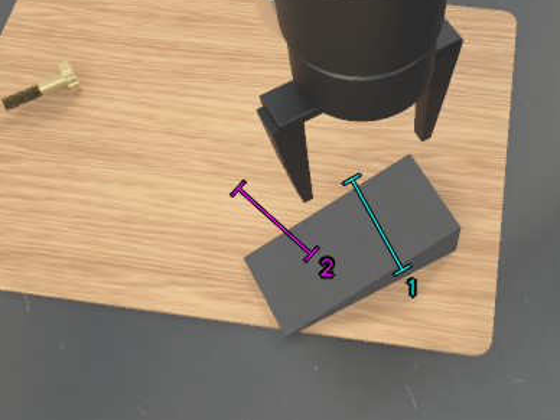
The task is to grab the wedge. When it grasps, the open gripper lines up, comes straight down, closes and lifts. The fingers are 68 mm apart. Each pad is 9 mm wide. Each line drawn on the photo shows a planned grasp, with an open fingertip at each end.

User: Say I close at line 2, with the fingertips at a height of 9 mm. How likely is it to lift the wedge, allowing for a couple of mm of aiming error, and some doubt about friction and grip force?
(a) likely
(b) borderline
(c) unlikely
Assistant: c
